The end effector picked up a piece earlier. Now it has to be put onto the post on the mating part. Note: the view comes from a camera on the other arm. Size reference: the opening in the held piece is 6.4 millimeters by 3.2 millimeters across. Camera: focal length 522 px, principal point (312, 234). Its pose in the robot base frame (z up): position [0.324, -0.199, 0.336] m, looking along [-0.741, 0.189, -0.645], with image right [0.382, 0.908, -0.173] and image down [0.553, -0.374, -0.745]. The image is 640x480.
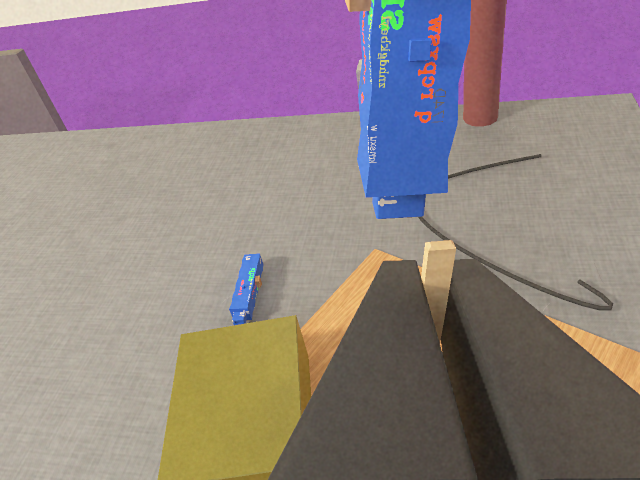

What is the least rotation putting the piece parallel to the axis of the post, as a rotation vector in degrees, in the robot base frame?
[0, 0, 0]
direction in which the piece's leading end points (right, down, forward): [0.04, 0.79, 0.61]
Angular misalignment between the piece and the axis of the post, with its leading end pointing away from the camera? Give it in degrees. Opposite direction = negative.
0
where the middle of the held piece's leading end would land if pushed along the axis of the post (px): (396, 220)
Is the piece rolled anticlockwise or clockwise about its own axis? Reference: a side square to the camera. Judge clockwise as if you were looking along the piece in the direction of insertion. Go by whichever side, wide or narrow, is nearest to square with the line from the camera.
anticlockwise
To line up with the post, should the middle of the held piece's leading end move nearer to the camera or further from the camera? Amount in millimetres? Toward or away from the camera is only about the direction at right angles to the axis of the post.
nearer, 6.4 mm
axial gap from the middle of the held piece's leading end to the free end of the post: 3.2 mm
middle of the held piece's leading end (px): (397, 209)
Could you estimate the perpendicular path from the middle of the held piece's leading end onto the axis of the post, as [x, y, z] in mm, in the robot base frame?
[10.9, 4.4, -0.7]
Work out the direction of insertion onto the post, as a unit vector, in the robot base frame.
[0.00, -0.14, -0.99]
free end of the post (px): (440, 243)
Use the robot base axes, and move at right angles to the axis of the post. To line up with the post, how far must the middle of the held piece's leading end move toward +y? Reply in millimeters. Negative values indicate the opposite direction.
4.4
